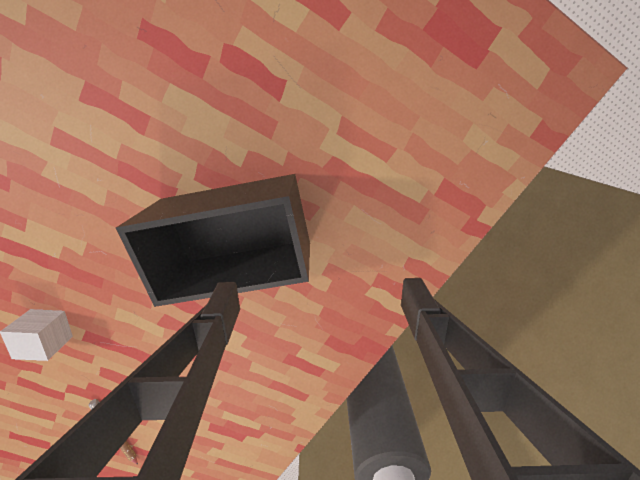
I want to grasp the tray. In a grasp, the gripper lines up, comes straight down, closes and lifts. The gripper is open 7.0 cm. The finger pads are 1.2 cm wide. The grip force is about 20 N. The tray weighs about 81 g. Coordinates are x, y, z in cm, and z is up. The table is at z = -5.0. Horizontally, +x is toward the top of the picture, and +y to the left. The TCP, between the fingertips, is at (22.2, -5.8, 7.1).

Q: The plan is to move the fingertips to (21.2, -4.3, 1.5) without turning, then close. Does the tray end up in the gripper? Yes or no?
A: No
